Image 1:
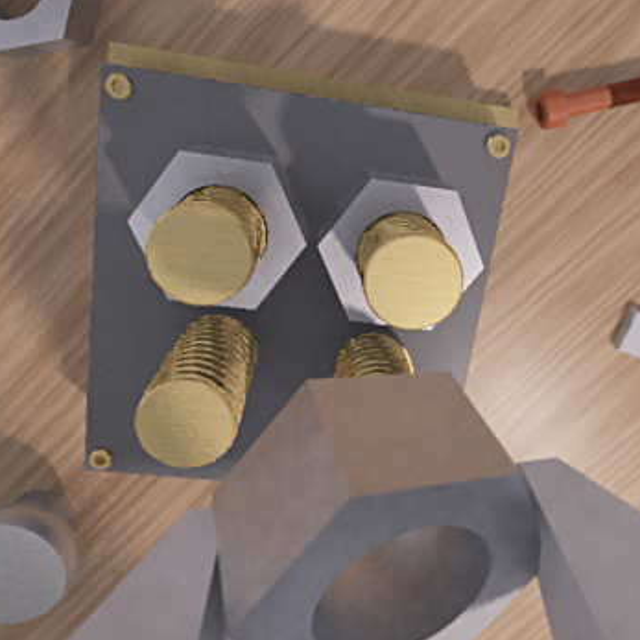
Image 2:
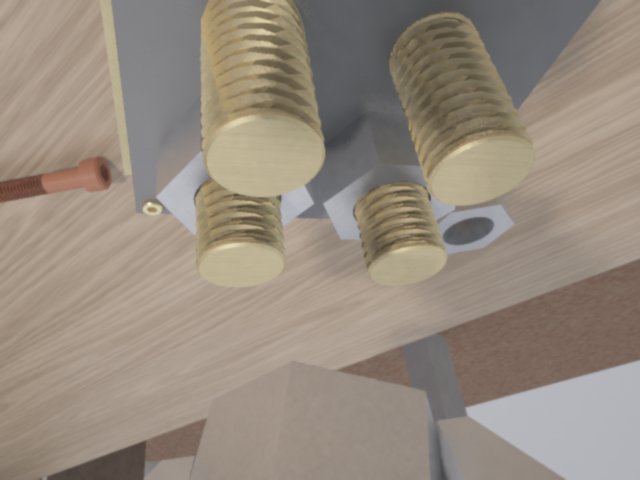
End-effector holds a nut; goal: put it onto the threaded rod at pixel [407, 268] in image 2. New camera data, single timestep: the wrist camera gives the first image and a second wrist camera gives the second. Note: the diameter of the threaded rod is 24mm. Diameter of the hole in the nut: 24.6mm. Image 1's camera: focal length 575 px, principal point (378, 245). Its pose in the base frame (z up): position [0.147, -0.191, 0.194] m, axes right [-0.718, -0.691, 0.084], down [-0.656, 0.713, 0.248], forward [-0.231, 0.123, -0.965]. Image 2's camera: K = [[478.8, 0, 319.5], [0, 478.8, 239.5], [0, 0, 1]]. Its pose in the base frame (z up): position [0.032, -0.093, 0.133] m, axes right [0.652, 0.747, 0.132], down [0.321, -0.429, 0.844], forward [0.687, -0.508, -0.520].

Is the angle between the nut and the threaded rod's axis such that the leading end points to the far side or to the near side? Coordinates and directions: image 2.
far side
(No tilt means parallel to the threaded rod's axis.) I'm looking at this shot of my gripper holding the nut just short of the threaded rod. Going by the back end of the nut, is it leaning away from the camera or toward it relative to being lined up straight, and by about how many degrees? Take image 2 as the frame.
Toward the camera, 15.8°
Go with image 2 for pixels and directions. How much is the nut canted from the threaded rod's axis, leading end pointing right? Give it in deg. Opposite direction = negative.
+11.1
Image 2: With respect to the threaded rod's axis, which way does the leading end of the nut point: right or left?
right
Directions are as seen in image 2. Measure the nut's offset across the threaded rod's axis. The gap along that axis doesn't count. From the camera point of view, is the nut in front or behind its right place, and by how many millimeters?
In front, 31 mm
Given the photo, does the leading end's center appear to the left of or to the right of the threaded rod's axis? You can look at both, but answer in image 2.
left
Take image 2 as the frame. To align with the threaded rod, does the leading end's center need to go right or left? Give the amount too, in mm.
24 mm right
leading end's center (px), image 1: (357, 473)
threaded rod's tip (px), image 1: (199, 256)
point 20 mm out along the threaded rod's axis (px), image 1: (176, 285)
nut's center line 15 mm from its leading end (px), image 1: (391, 558)
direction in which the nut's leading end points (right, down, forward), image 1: [-0.33, -0.43, 0.84]
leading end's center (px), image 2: (329, 422)
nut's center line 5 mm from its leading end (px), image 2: (326, 449)
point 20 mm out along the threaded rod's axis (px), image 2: (425, 334)
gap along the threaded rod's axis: 44 mm
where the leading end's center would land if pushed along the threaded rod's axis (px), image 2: (303, 229)
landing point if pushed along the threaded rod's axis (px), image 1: (348, 353)
